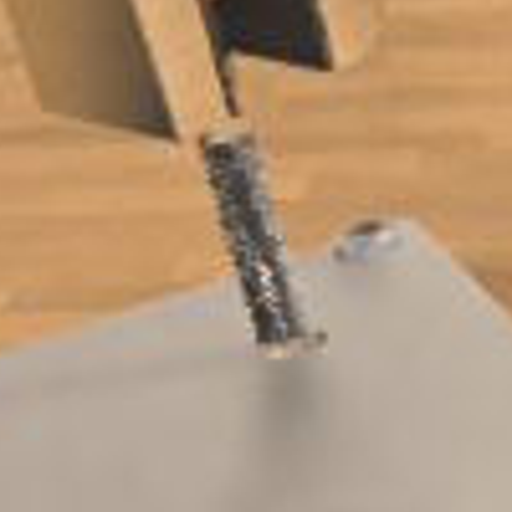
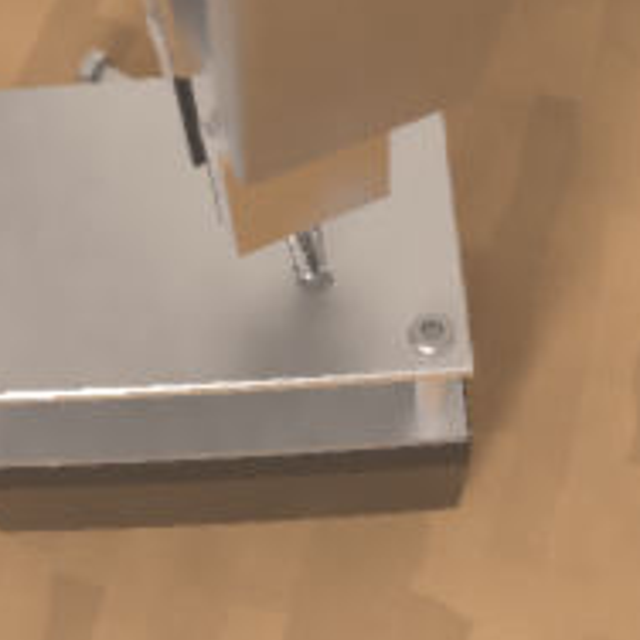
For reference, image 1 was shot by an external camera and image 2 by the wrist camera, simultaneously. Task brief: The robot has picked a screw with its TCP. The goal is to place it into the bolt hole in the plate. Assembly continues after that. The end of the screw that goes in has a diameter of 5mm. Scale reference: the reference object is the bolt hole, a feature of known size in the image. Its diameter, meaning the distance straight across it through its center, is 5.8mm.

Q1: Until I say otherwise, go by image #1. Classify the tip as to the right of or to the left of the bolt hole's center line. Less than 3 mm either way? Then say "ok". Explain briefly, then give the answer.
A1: Tip at (281, 337), bolt hole at (296, 343)
Gap along the axis ≈ 1.2 mm
Pushed straight in, it lands at (284, 349)
Its miss has a component of 12.6 px left
Scale that way ≈ 11.38 px/mm
Offset = 12.6 / 11.38 = 1.1 mm
Final answer: ok
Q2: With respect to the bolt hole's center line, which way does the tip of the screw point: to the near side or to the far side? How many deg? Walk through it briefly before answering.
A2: If it were straight, the screw would be seen about 69° from end-on
It's seen about 66° from end-on
Its tail end leans 69 - 66 = 3° to the near side, so its tip points to the far side
Final answer: Far side, 3 deg
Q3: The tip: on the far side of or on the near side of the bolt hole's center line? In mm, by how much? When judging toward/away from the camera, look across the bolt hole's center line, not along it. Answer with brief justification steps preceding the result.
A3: Image #1: tip at (281, 337), bolt hole at (296, 343)
Image #2: tip at (310, 265), bolt hole at (314, 276)
Let g be the gap along the axis, d the offset away from image #1's camera, and s the offset to the right in image #1
s ≈ -1.1 mm
In image #1 it looks 0.8 mm out along the axis: 0.93 g + 0.36 d = 0.8
In image #2 it looks -0.5 mm across the axis (right is positive): 0.97 d - 0.23 s = -0.5
Solving: g = 1.2 mm, d = -0.8 mm
Final answer: Near side, 0.8 mm
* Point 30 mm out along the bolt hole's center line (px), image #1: (208, 27)
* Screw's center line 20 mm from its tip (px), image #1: (223, 131)
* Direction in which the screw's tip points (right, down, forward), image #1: [0.22, 0.87, 0.45]
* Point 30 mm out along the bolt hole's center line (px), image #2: (299, 156)
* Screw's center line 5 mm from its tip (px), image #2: (306, 247)
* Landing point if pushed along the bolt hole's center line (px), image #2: (310, 269)
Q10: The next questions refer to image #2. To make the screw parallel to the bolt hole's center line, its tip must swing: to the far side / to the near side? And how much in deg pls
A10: Far side, 1 deg
